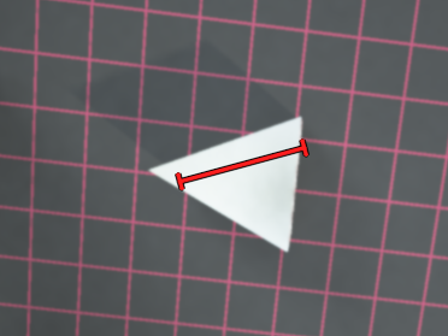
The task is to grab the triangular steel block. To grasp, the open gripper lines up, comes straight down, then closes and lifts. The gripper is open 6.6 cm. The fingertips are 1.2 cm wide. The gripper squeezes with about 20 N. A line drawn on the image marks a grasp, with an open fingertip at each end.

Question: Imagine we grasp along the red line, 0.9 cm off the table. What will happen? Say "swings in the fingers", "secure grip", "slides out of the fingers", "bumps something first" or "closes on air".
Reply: bumps something first
